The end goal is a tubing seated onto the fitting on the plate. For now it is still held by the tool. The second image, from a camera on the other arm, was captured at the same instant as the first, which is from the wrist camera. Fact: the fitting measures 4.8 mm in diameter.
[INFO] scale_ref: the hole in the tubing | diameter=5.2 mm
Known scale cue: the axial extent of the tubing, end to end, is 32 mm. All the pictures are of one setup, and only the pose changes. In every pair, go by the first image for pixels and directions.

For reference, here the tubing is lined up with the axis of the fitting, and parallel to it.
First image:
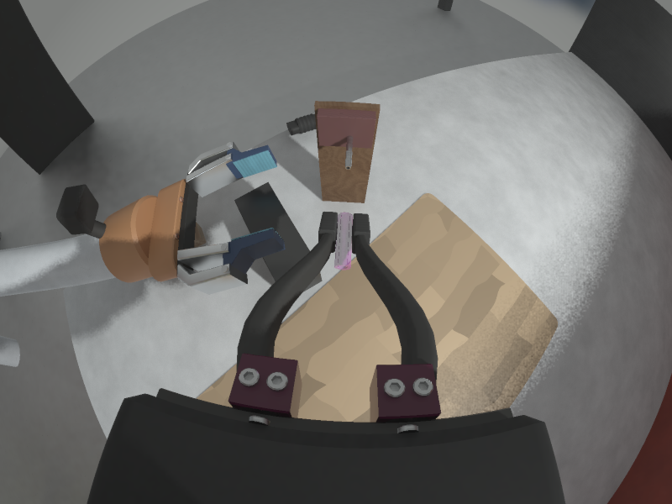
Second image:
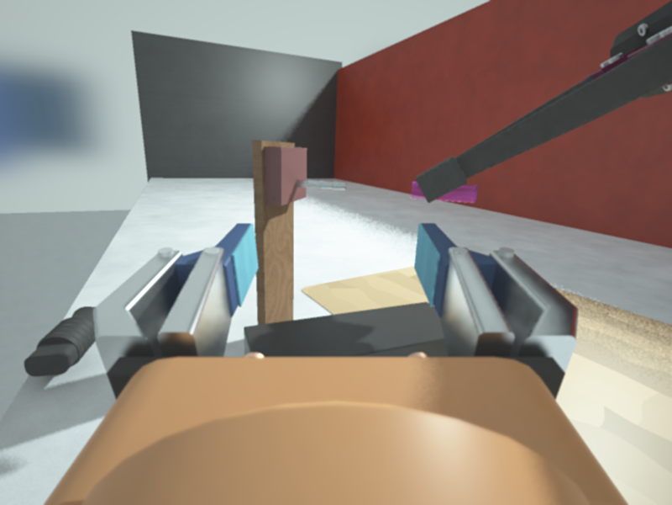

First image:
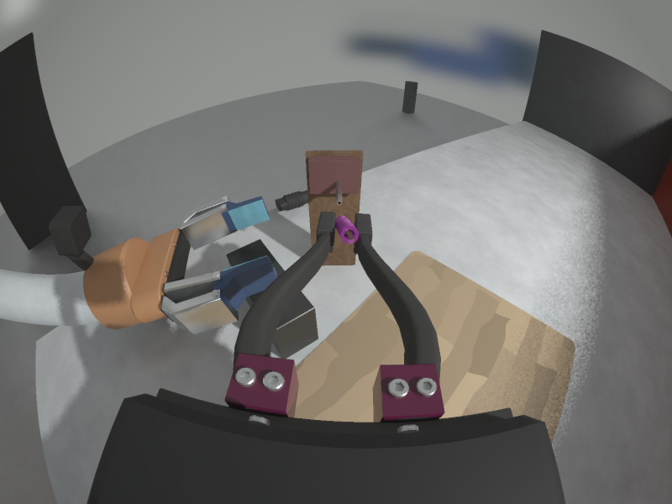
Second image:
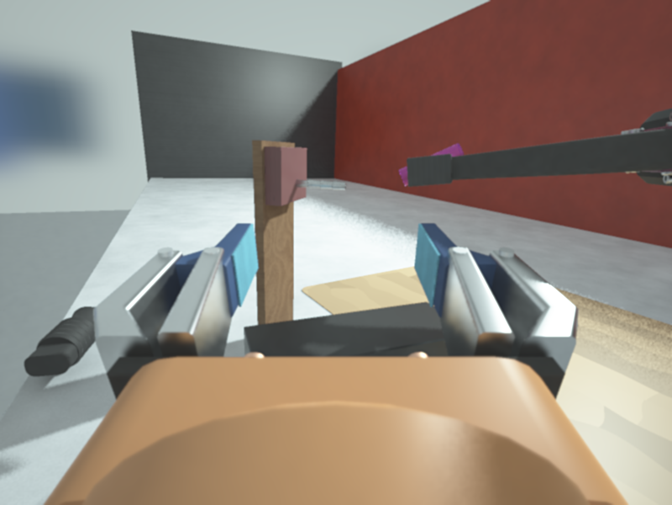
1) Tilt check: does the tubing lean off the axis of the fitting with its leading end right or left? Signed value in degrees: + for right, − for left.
-6.7
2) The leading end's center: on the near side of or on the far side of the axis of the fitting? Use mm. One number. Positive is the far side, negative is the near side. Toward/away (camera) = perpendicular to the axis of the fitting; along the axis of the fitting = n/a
-5.9
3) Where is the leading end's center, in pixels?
(341, 222)
